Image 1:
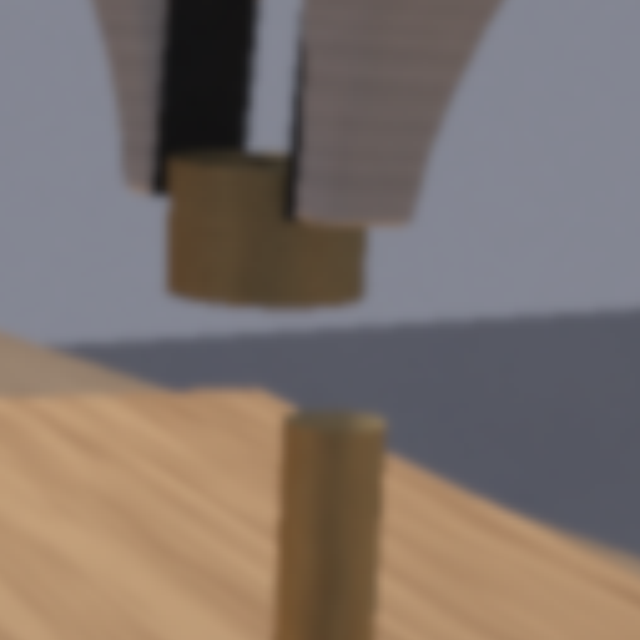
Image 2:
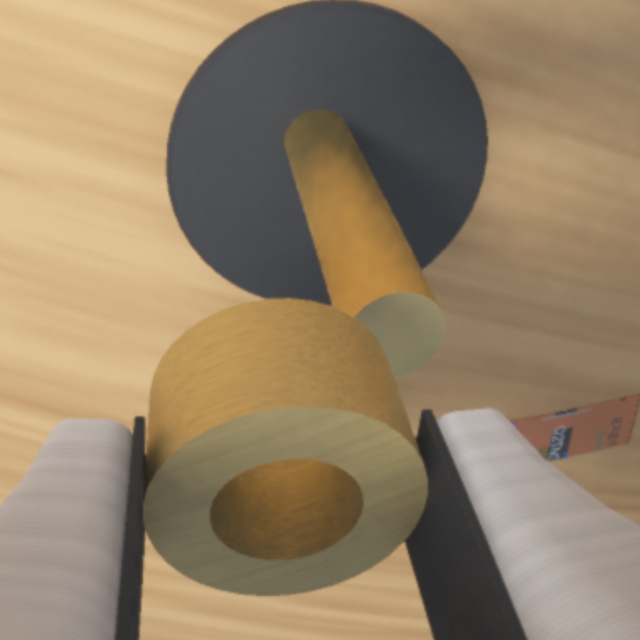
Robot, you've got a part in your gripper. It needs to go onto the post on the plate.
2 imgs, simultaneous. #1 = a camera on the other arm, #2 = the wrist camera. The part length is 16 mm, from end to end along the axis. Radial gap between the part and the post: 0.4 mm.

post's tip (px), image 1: [334, 420]
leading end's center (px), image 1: [264, 293]
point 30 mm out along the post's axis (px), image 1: [347, 157]
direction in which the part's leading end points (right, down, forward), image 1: [-0.04, 0.98, 0.20]
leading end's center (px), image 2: [271, 397]
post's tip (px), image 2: [395, 336]
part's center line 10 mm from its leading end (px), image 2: [280, 466]
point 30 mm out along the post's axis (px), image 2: [467, 529]
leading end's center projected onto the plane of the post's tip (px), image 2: [261, 327]
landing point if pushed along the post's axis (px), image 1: [260, 396]
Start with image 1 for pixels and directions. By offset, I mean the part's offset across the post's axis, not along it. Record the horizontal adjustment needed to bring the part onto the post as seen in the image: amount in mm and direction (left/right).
8.8 mm right
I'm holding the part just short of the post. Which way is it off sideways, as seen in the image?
Left.
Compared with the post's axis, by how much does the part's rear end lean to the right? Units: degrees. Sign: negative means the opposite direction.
0
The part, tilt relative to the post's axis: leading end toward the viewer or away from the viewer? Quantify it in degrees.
0°
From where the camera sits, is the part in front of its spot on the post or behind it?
behind
